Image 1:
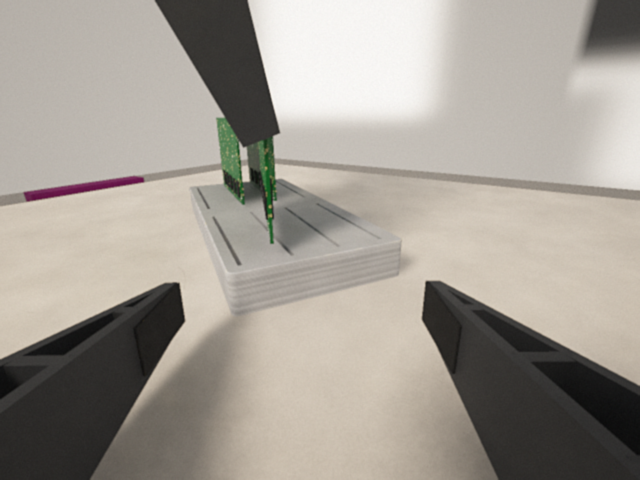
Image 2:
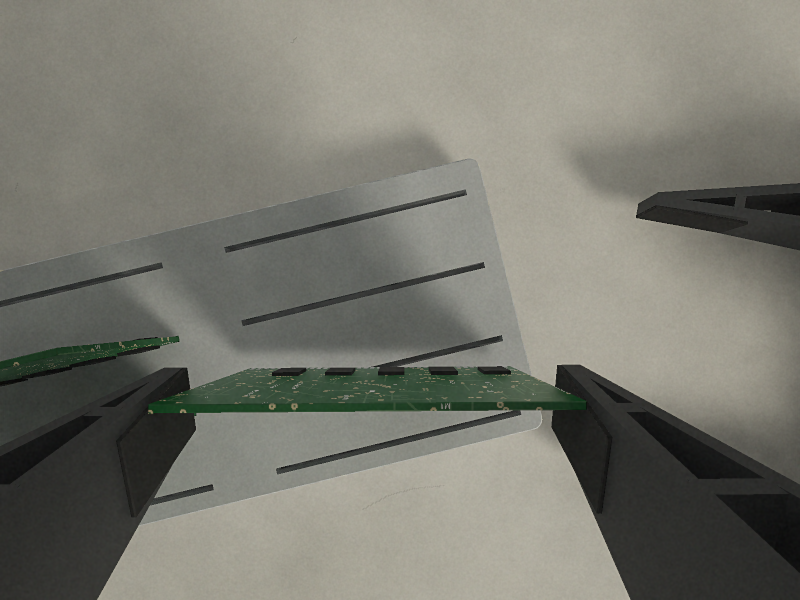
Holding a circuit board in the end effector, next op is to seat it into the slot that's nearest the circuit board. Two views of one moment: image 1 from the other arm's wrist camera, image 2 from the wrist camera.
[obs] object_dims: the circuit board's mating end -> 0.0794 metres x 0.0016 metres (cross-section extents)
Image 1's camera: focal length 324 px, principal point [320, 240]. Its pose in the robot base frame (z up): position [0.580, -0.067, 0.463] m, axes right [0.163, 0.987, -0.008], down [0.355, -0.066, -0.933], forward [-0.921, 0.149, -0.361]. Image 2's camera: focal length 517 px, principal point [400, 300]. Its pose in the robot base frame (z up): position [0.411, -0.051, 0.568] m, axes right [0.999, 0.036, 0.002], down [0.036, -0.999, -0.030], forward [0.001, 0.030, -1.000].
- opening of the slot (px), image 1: [267, 229]
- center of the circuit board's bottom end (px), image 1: [267, 218]
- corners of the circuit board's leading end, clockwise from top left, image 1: [262, 201], [265, 201], [273, 242], [270, 242]
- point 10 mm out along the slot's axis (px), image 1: [266, 212]
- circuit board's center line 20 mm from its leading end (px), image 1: [264, 182]
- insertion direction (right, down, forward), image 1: [0.01, 0.93, 0.36]
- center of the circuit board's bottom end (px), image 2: [380, 369]
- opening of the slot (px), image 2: [381, 367]
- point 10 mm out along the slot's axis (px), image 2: [379, 370]
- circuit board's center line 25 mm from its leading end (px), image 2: [376, 379]
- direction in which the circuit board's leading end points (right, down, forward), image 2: [0.00, 0.03, 1.00]
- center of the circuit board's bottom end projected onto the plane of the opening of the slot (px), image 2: [381, 367]
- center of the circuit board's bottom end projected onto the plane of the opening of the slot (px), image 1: [267, 229]
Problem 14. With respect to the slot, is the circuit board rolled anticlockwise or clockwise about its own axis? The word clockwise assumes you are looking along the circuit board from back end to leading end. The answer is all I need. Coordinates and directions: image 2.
clockwise
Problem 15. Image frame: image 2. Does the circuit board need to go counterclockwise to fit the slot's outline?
Yes
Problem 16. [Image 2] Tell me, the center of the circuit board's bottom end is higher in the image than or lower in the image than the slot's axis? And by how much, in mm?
0.0 mm
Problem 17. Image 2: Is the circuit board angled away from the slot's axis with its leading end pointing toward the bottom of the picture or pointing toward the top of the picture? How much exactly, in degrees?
0°
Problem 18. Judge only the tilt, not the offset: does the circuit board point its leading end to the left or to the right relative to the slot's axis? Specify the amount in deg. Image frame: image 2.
0°
